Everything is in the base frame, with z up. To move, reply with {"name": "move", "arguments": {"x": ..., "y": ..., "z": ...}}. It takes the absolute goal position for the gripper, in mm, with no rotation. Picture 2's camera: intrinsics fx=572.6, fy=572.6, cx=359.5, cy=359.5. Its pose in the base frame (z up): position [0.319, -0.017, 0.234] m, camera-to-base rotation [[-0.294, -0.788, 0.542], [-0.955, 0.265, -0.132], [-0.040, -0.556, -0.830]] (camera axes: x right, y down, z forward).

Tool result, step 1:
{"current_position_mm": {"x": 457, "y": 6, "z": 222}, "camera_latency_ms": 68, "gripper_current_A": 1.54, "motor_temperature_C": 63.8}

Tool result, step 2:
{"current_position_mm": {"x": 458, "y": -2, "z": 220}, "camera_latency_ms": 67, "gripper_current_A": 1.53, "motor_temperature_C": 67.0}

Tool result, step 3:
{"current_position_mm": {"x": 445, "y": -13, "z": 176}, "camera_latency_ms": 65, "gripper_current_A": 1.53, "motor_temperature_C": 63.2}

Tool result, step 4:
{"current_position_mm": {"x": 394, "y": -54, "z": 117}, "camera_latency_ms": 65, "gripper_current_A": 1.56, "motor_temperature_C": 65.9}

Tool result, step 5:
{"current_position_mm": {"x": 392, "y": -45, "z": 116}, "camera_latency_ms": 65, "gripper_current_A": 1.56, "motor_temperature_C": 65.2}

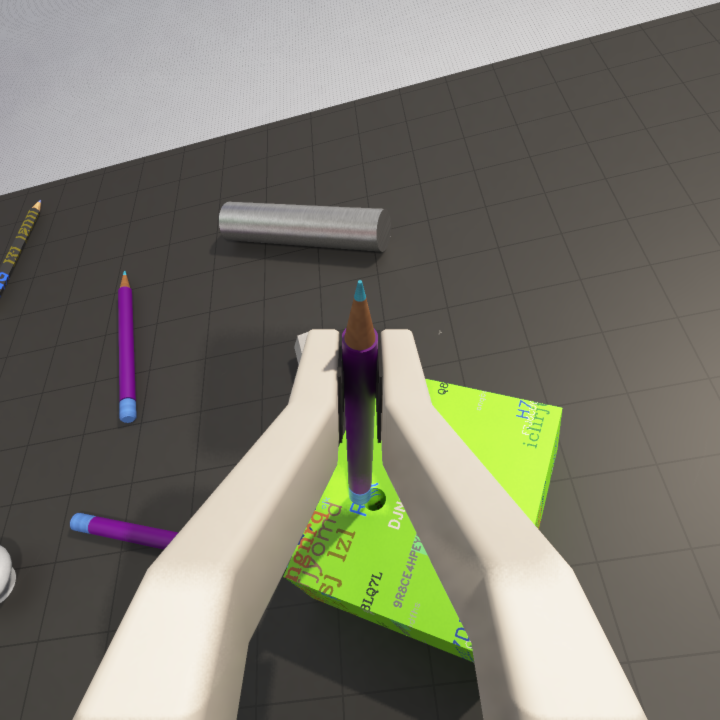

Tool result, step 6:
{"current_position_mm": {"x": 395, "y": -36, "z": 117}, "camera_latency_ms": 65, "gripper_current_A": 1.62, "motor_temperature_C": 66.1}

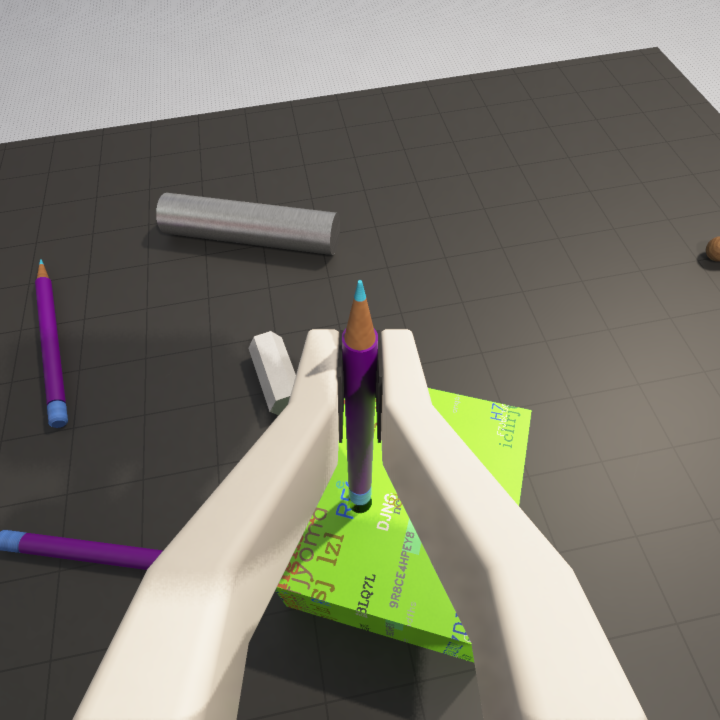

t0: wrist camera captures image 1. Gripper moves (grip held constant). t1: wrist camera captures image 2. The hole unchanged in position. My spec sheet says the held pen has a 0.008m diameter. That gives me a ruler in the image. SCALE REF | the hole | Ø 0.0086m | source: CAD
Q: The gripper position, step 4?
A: {"x": 394, "y": -54, "z": 117}
